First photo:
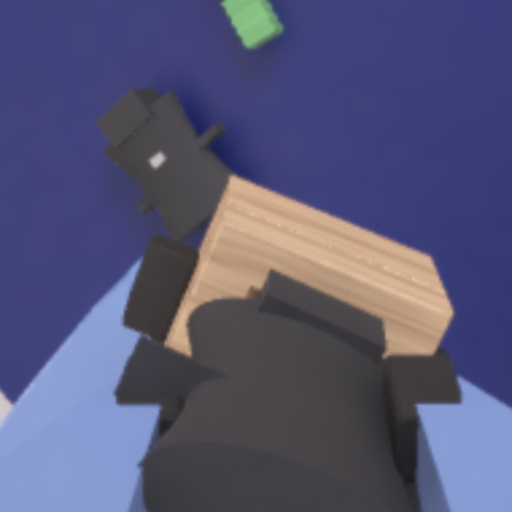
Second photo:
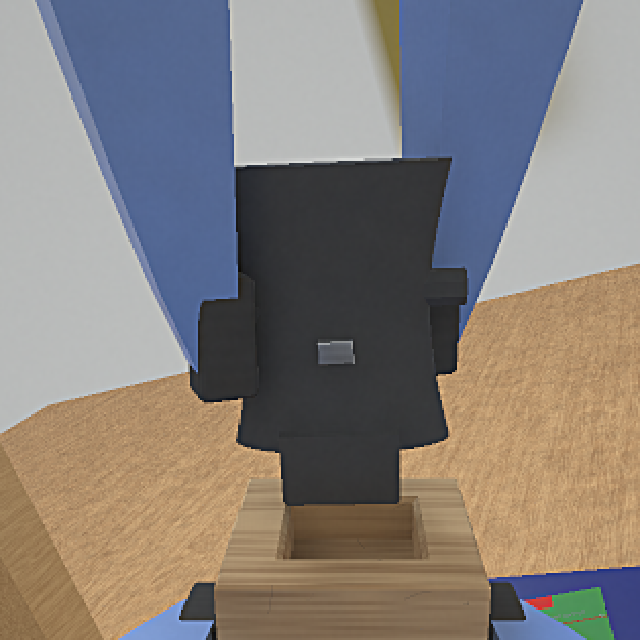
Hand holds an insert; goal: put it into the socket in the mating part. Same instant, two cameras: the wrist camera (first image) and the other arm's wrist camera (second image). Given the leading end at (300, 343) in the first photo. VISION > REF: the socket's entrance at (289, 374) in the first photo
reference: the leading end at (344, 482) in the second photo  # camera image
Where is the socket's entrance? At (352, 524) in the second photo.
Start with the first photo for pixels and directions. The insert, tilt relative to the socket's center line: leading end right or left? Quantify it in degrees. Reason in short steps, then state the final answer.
Leading end at (300, 343)
30 mm back along its center line: (293, 460)
If it were straight, that would be at (304, 463)
The difference has a component of 10.9 px left
At about 9.87 px/mm, that's 10.9 / 9.87 = 1.1 mm
Its tail end leans asin(1.1 / 30) = 2° that way, so its leading end points right
Final answer: right, 2 degrees
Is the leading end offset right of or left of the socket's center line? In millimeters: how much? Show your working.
Leading end at (300, 343), socket at (289, 374)
Gap along the axis ≈ 3.7 mm
Pushed straight in, it lands at (300, 332)
Its miss has a component of 11.5 px right
Scale that way ≈ 7.5 px/mm
Offset = 11.5 / 7.5 = 1.5 mm
Final answer: right, 1.5 mm
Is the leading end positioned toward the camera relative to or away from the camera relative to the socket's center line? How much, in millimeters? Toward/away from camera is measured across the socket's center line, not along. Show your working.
The first photo: leading end at (300, 343), socket at (289, 374)
The second photo: leading end at (344, 482), socket at (352, 524)
Let g be the gap along the axis, d the offset away from the first photo's camera, and s the offset to the right in the first photo
s ≈ 1.5 mm
In the first photo it looks -4.0 mm out along the axis: 0.43 g + 0.9 d - 0.01 s = -4.0
In the second photo it looks 6.1 mm out along the axis: 0.89 g - 0.41 d + 0.18 s = 6.1
Solving: g = 3.7 mm, d = -6.2 mm
Final answer: toward, 6.2 mm
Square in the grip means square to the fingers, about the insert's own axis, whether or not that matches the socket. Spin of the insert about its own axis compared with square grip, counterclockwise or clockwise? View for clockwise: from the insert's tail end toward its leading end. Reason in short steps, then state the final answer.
Across its leading end, its midline runs from (248, 319) to (352, 366)
Square in the fingers, that would run from (243, 342) to (358, 344)
So it's rolled about 25° clockwise
Final answer: clockwise
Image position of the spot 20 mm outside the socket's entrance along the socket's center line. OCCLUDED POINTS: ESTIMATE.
(290, 449)
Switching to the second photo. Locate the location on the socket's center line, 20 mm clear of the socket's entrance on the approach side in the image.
(352, 385)
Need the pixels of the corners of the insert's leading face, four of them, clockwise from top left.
(297, 463), (395, 461), (397, 503), (287, 505)
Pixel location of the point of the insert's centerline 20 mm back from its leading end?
(338, 345)
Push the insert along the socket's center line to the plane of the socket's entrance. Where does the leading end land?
(344, 505)
